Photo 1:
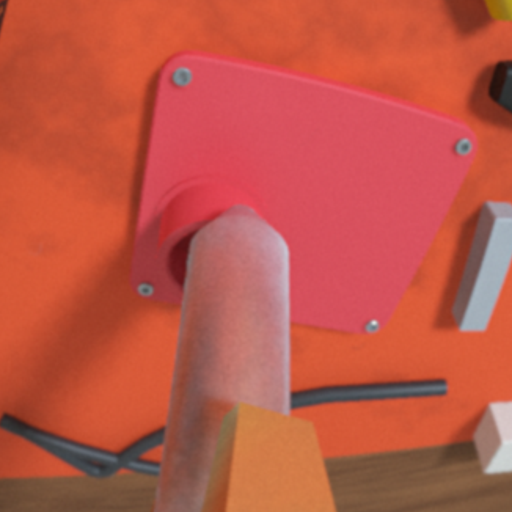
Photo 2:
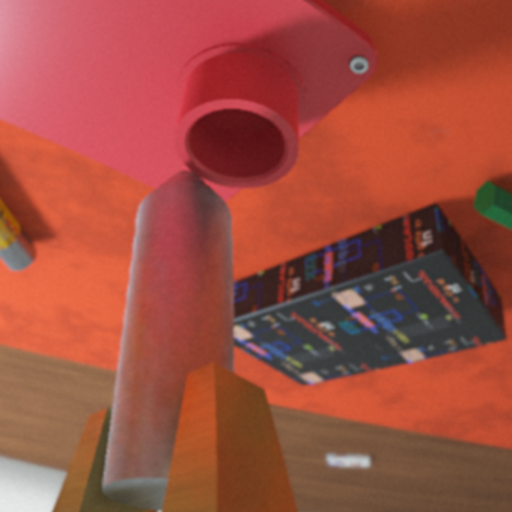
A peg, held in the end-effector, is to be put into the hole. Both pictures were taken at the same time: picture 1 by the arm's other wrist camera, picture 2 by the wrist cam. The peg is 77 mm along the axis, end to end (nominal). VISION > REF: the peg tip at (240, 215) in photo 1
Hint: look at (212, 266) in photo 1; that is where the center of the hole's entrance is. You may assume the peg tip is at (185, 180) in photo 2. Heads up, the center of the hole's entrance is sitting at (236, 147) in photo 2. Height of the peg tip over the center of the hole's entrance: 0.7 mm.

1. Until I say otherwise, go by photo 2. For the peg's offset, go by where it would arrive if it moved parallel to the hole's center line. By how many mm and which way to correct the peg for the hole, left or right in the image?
10.6 mm right
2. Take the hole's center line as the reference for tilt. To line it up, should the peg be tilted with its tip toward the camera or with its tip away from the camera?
Tilt it 7° with its tip toward the camera.
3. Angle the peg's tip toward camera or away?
toward
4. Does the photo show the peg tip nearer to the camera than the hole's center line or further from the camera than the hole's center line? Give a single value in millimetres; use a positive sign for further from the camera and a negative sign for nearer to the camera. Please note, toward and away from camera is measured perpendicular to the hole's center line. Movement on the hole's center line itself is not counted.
13.6
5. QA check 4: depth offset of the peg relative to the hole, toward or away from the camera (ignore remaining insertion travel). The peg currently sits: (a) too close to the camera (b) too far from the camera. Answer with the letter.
b
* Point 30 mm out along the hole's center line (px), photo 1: (211, 352)
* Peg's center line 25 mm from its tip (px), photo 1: (236, 296)
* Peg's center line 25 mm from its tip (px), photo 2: (182, 258)
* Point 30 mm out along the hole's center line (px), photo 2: (223, 255)
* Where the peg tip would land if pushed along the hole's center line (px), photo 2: (186, 178)
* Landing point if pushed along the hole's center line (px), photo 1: (240, 214)
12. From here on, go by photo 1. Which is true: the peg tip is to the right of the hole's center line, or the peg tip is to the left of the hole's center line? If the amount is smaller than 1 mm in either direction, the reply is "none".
Right
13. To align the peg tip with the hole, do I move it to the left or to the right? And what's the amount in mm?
7.4 mm left
